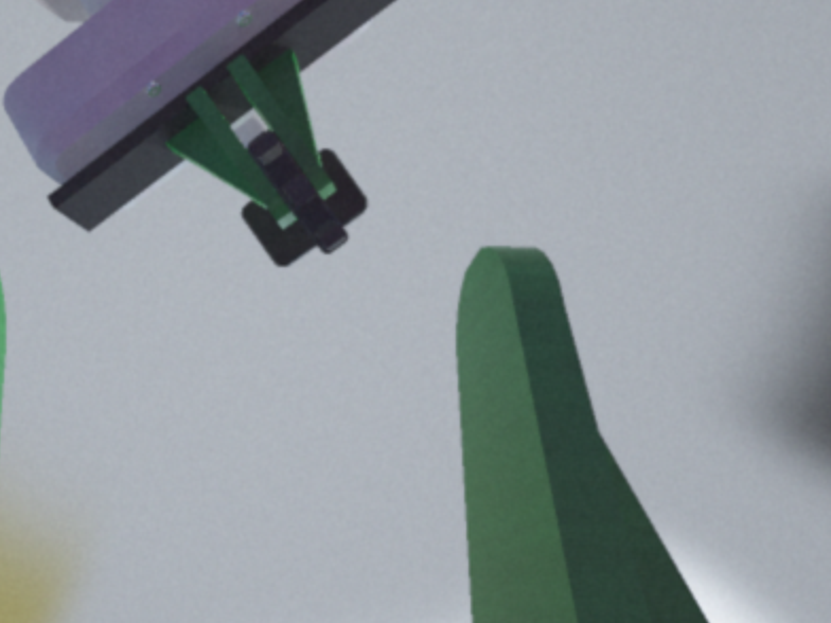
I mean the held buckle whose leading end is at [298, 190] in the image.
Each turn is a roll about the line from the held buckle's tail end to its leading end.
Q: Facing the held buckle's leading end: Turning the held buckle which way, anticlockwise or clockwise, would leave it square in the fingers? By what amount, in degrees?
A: 0.9° clockwise
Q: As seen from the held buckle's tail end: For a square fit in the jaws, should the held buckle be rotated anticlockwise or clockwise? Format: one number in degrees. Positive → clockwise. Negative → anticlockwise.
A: -0.9
